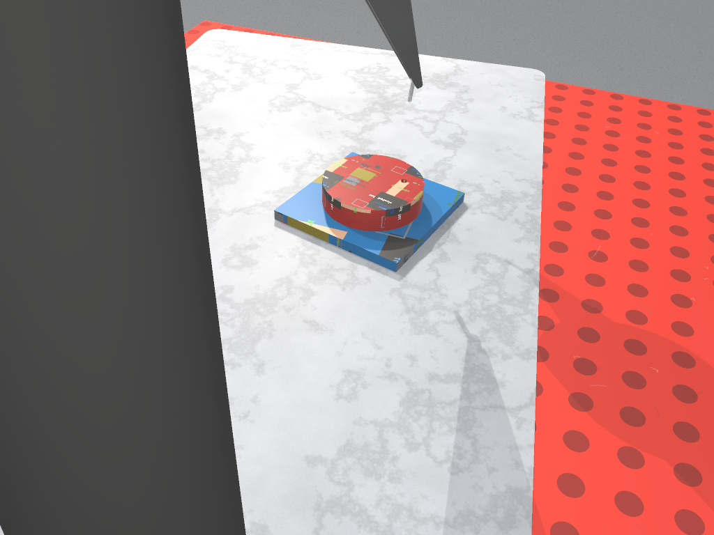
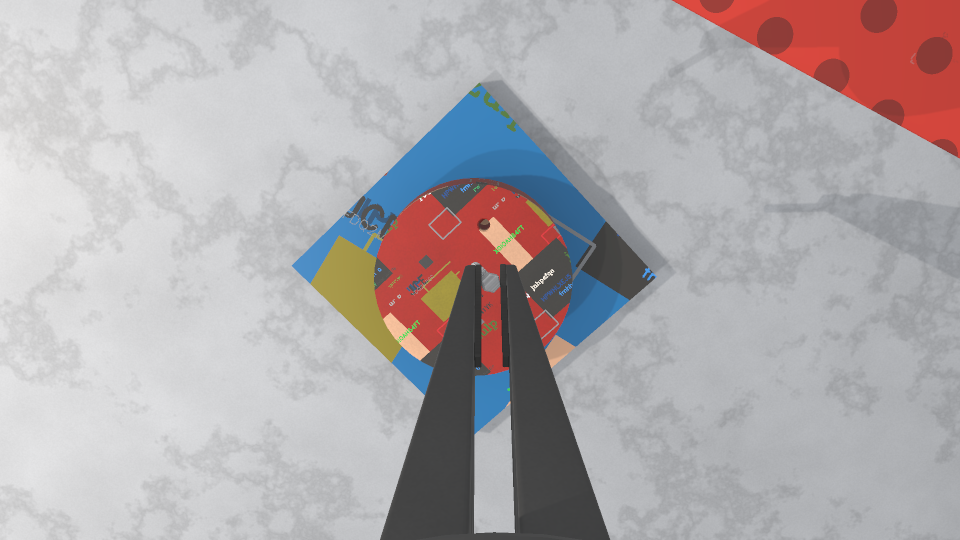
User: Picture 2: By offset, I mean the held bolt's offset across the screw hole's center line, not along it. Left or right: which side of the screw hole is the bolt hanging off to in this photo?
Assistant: left

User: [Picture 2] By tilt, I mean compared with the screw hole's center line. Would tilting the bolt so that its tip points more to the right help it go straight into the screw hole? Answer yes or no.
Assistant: yes

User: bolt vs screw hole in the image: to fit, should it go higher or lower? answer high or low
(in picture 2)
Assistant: high

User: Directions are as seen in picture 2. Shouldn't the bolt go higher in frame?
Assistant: Yes
